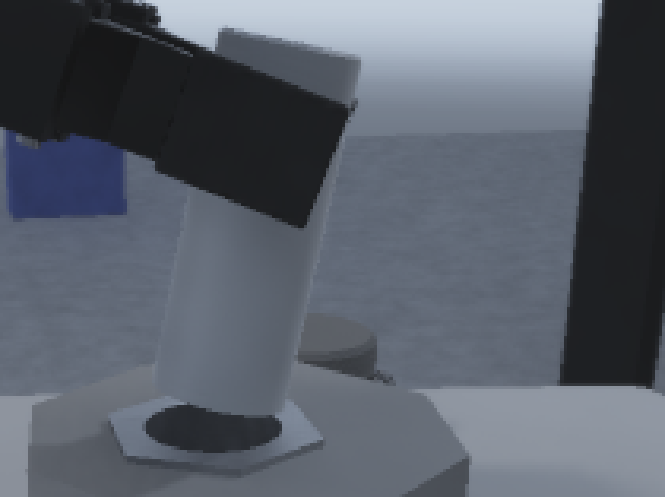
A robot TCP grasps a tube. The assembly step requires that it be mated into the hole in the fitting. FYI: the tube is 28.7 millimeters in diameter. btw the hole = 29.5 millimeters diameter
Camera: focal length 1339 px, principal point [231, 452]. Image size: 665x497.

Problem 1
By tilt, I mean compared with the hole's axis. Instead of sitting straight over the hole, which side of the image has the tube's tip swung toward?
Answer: Left

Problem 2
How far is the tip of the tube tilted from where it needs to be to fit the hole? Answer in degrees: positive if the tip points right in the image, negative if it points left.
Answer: -11°

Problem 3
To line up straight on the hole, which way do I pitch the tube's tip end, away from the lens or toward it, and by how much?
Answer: Away from the lens, 4°

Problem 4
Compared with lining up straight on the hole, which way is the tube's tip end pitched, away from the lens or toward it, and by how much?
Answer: Toward the lens, 4°

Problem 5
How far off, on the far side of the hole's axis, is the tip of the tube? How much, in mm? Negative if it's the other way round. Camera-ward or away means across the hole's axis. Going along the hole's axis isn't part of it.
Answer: 2.6

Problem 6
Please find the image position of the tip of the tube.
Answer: [218, 393]

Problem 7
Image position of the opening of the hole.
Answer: [213, 426]

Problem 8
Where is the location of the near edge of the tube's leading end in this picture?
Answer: [219, 412]

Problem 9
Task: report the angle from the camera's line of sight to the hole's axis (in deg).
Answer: 69

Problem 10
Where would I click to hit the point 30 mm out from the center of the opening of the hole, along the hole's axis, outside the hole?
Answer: [214, 289]

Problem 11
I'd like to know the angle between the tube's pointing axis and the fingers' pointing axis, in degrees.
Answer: 81

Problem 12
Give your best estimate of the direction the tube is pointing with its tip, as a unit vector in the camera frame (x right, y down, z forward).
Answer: [-0.20, 0.93, 0.30]

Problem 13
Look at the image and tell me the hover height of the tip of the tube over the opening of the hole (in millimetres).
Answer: 6.6

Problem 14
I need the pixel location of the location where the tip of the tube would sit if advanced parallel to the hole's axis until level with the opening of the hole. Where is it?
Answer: [218, 421]

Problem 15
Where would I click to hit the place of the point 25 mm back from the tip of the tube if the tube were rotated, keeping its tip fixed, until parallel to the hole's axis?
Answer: [219, 278]

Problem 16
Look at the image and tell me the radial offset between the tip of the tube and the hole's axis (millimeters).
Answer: 2.8
